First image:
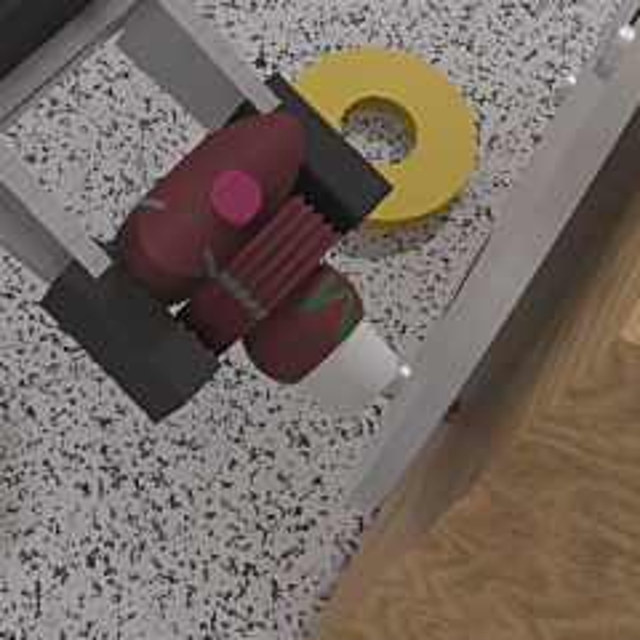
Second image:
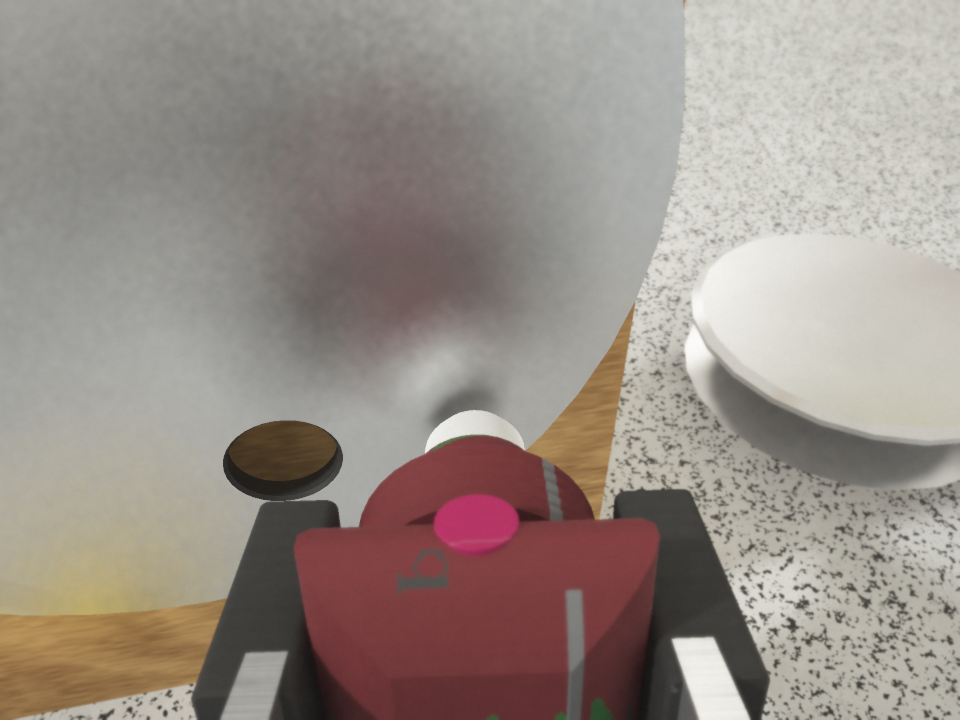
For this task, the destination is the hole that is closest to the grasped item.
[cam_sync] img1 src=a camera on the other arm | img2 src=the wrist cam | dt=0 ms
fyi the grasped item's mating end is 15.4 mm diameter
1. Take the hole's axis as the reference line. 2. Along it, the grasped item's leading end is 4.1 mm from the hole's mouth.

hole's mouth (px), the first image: [467, 274]
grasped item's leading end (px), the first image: [371, 393]
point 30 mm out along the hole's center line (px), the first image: [320, 190]
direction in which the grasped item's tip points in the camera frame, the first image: [0.70, 0.71, -0.09]
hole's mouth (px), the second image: [284, 462]
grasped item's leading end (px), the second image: [474, 444]
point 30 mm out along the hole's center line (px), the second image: [290, 635]
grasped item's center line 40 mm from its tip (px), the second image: [480, 647]
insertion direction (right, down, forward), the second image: [-0.22, -0.63, 0.74]
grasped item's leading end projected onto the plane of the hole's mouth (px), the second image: [469, 426]
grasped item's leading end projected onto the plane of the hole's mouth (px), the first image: [392, 406]

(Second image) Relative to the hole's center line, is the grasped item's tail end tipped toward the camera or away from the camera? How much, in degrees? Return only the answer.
toward, 13 deg

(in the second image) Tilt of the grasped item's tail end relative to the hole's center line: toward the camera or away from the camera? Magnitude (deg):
toward, 13 deg

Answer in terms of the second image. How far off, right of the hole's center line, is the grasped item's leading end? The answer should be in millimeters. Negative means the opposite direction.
+30

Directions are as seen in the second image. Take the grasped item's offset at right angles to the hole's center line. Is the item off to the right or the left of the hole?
It's off to the right.

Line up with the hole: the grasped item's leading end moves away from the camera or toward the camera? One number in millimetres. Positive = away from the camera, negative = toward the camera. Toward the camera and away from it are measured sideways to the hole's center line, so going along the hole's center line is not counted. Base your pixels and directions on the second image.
+1

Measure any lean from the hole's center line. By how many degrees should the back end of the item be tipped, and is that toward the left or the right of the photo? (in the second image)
11°, toward the right.
